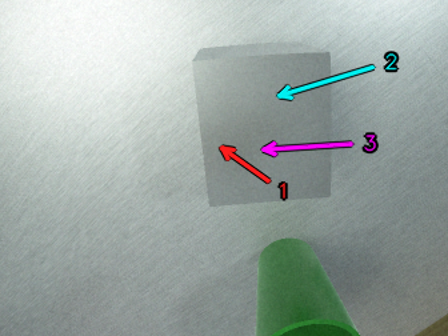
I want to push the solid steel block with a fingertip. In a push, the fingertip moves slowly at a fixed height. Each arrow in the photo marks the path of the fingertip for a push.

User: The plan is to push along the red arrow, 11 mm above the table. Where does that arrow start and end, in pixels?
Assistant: From [268, 180] to [222, 148]

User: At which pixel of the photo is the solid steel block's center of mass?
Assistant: [258, 112]

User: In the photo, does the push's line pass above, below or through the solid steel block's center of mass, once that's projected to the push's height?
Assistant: Below it

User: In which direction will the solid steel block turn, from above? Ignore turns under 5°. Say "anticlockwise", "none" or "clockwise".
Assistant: clockwise
